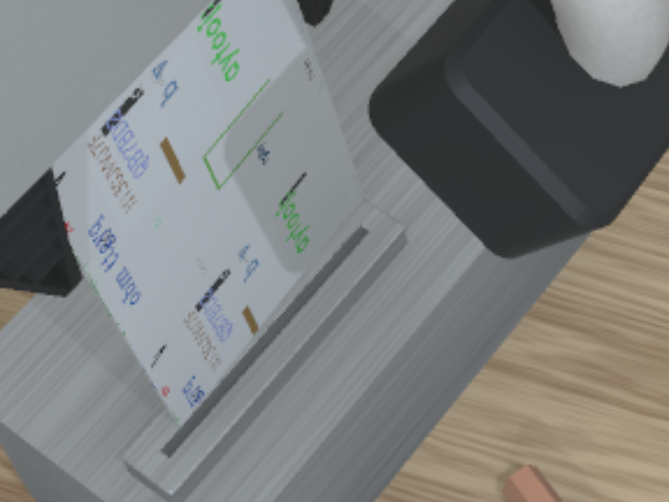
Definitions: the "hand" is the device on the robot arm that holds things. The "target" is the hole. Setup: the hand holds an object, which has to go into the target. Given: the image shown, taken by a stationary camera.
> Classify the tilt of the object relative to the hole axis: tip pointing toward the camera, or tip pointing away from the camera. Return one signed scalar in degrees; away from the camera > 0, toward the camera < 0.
0
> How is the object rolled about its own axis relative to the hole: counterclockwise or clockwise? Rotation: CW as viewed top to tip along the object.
Counterclockwise
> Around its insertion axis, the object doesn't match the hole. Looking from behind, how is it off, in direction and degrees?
Counter-clockwise by 2°
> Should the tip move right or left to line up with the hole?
Left
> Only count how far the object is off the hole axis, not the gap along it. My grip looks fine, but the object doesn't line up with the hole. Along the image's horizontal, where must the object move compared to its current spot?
To the left of it.
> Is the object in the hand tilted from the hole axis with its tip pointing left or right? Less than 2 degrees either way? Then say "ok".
Right
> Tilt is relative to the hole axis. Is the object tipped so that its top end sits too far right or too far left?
left
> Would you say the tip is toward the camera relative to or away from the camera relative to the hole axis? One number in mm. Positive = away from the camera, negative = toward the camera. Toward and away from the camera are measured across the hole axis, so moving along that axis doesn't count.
3.7
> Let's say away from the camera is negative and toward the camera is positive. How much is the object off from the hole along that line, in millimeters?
-3.7 mm
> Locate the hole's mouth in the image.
(268, 336)
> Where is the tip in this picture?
(273, 307)
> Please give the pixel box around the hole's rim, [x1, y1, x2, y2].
[160, 225, 368, 456]
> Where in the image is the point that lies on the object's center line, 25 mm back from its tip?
(243, 241)
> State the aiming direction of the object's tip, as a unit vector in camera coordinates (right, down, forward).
[0.10, 0.58, 0.81]
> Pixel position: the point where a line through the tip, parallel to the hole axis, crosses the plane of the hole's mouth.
(276, 315)
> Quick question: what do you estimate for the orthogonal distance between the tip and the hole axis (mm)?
4.4
